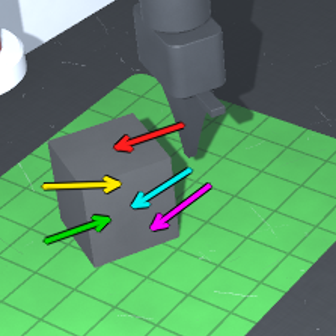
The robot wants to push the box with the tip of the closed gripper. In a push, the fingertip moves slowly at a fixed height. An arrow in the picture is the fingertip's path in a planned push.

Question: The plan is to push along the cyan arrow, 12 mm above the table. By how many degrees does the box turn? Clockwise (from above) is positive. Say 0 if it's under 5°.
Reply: 0
